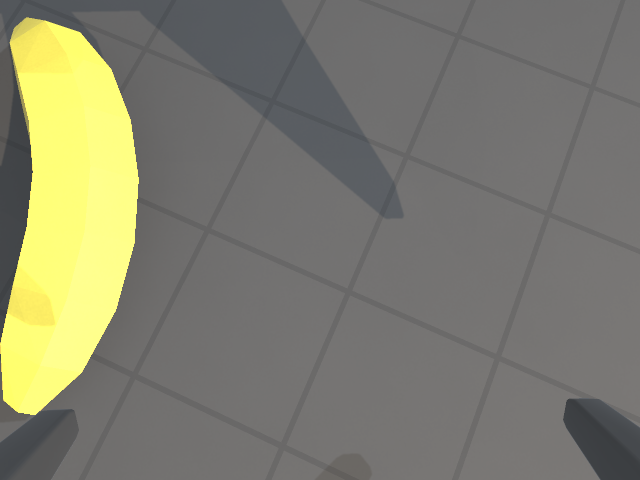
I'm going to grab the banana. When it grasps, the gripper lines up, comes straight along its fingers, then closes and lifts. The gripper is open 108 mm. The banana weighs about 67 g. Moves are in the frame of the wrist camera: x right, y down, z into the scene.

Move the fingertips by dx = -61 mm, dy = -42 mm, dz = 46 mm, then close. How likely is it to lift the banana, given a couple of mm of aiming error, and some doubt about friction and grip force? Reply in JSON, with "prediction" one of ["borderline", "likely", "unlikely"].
{"prediction": "likely"}
